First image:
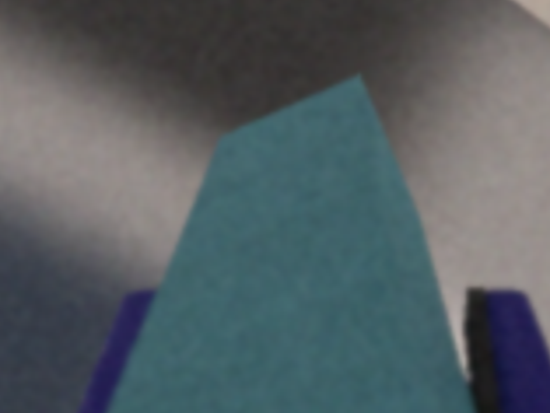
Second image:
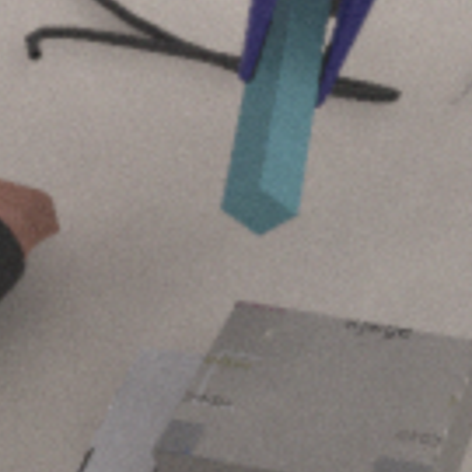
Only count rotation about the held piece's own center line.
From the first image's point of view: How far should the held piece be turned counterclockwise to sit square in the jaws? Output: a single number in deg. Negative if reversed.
-23.6
